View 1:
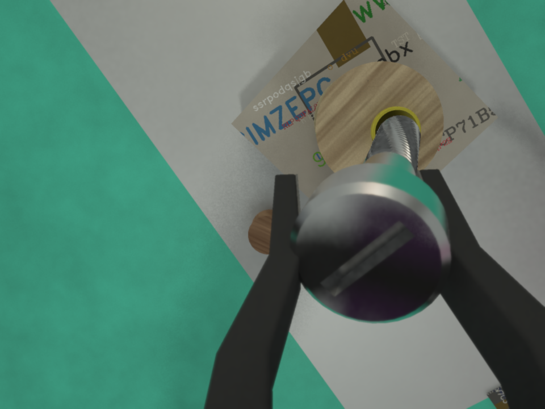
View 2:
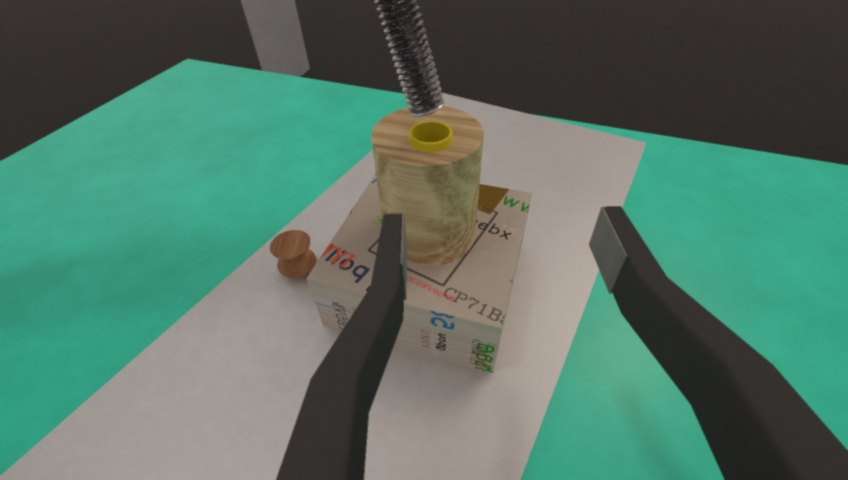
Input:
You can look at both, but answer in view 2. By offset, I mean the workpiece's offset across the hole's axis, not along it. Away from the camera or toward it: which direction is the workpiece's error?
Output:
Away from the camera.

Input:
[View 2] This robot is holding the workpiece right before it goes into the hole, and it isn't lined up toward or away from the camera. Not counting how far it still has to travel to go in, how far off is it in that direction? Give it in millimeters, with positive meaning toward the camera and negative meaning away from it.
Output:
-0.8 mm

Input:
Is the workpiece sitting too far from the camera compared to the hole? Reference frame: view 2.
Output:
Yes

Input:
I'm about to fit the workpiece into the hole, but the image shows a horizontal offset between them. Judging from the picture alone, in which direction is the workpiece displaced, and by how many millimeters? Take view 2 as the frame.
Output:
Left, 1.6 mm.

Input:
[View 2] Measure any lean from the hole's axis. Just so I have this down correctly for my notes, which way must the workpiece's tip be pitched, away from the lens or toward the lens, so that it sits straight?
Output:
Away

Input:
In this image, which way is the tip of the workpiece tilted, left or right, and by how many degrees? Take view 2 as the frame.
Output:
Right, 14.7 degrees

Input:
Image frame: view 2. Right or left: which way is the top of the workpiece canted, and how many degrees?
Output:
Left, 14.7 degrees

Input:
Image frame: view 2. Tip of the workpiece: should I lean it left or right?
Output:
Left.
